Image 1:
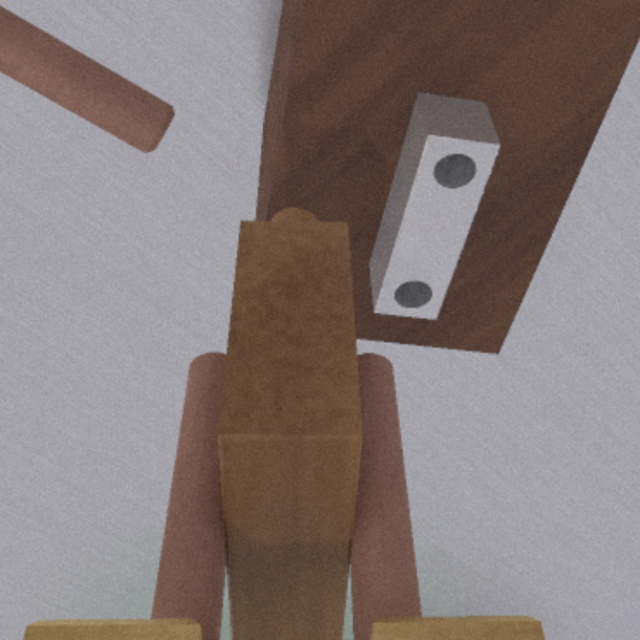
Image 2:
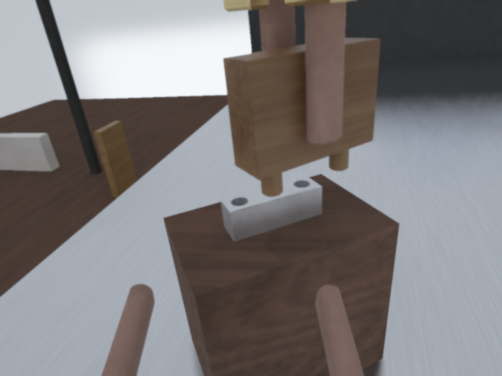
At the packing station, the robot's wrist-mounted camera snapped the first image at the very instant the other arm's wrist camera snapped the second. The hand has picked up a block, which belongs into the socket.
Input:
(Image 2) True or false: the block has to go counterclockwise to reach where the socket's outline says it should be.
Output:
False.
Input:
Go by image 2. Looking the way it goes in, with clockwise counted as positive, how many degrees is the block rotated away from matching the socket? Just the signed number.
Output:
-8
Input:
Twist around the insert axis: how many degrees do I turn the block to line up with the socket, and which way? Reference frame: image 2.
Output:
8°, clockwise
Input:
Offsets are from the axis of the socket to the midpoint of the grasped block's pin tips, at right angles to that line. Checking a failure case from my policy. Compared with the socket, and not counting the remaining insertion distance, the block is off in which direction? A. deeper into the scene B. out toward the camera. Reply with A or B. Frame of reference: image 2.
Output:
B
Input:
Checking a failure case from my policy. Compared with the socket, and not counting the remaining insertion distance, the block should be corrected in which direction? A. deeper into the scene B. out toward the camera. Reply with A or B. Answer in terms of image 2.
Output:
A
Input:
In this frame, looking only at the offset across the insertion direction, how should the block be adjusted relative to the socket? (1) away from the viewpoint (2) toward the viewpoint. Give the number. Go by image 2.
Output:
1
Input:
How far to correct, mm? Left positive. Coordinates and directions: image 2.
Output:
15.3 mm
